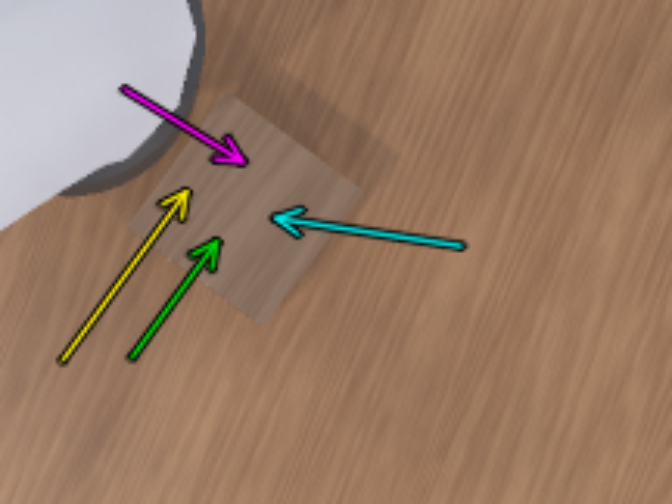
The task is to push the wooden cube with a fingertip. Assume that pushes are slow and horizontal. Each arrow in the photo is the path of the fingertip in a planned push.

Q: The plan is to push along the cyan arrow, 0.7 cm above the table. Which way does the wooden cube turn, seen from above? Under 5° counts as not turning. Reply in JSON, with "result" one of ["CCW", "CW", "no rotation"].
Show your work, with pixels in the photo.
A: The push goes from [461, 246] to [275, 218].
In the photo, it goes mostly left.
The center of mass is at [242, 210].
The push's line passes through the center of mass.
Pushing left, through the center of mass, slides it with almost no turn.
Answer: {"result": "no rotation"}
